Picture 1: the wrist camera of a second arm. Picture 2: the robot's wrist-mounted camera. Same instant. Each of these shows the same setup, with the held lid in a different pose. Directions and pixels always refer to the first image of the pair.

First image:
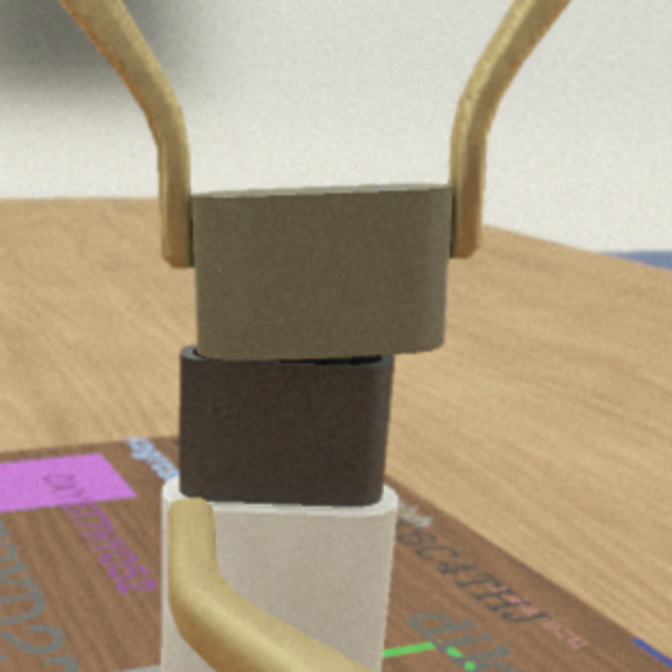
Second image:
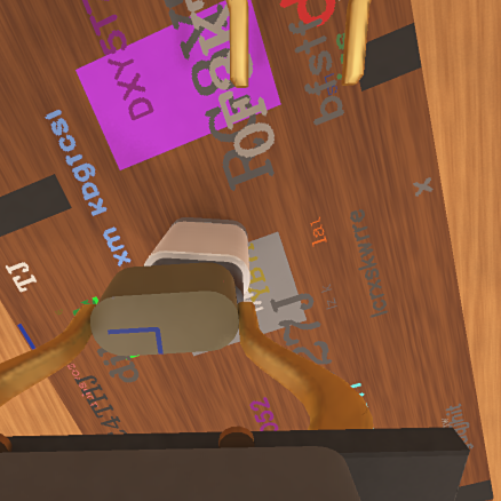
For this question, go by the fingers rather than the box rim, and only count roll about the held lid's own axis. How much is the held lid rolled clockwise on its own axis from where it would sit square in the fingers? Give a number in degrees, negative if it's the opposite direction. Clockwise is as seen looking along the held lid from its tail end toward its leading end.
-3
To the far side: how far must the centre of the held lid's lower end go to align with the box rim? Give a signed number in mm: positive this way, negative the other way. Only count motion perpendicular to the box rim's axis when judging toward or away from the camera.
3
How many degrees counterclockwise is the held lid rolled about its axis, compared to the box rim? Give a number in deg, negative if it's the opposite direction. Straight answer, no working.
7
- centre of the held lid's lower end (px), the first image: (319, 347)
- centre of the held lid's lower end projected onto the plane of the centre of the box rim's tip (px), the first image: (319, 360)

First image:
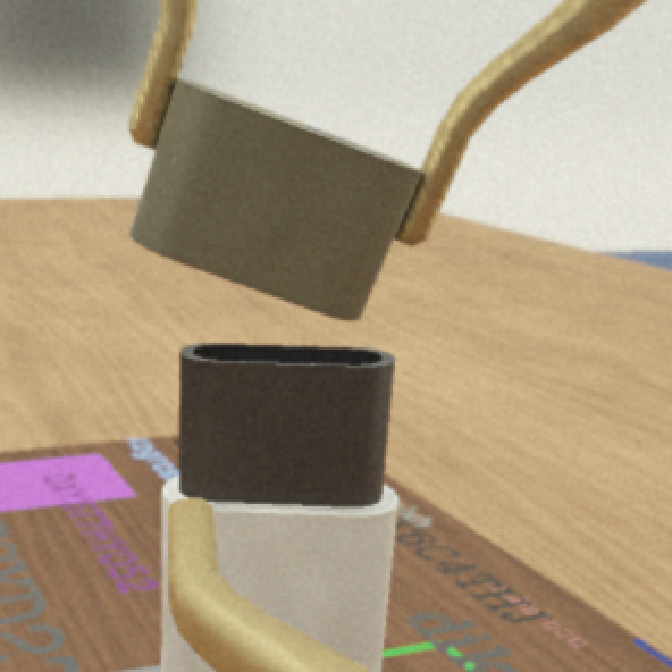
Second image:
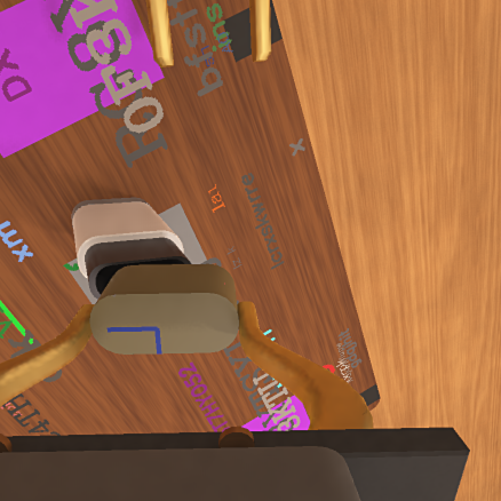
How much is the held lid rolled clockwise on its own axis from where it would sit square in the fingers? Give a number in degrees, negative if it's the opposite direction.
0
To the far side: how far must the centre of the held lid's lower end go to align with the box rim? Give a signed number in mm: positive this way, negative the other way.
0
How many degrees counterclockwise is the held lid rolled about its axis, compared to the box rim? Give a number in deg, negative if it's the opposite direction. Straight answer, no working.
1
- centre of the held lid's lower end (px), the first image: (245, 276)
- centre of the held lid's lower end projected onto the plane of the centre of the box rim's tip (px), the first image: (243, 352)

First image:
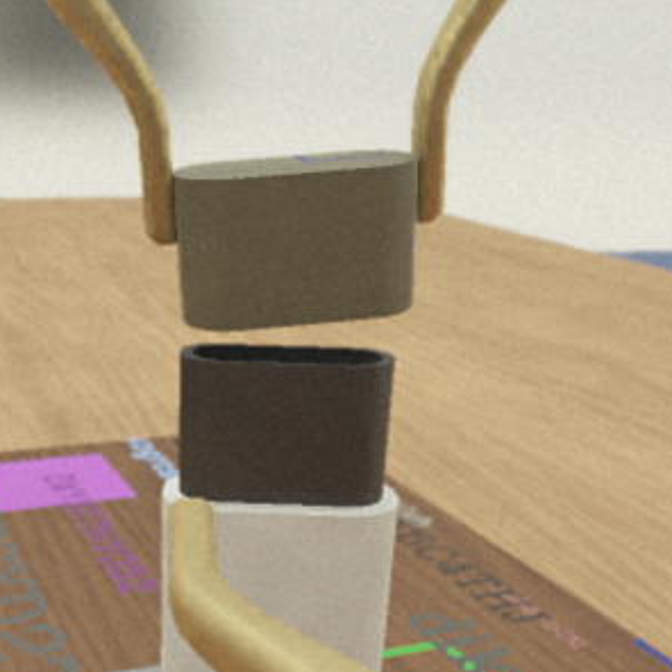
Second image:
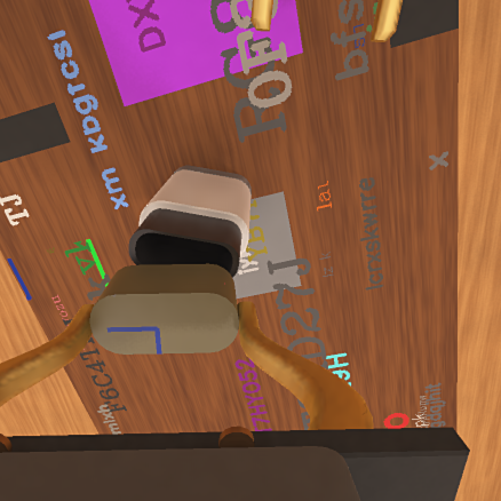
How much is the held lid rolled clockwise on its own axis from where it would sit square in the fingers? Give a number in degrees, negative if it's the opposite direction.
0
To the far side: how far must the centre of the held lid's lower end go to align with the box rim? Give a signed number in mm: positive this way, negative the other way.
-10
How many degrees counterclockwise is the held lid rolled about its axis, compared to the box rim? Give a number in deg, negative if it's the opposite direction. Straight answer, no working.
10
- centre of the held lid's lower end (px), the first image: (296, 310)
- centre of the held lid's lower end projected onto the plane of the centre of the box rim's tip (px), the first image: (295, 340)

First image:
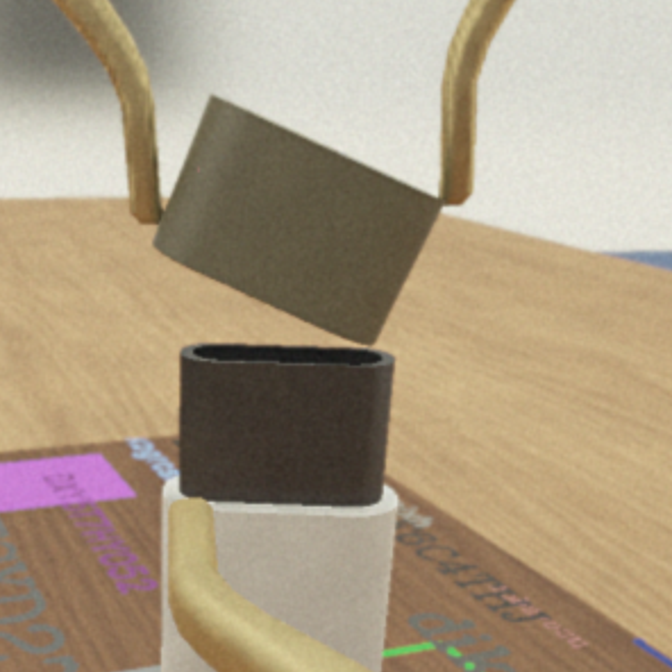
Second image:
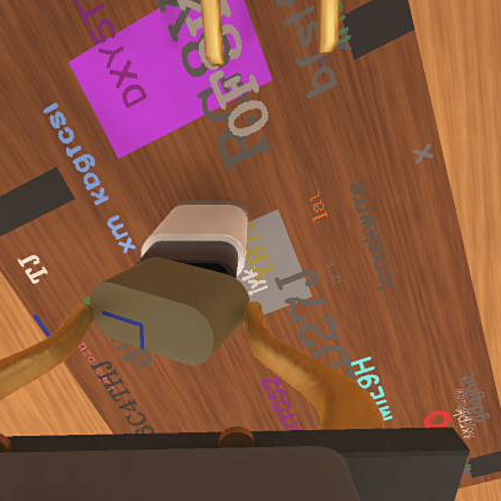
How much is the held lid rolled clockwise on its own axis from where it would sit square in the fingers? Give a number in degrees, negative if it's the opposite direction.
5
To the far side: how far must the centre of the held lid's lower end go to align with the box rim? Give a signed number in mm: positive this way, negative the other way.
0
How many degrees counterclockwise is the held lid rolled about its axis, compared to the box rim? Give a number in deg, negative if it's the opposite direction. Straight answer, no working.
-6
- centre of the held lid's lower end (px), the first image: (263, 293)
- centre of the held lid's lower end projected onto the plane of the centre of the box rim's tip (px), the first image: (261, 352)
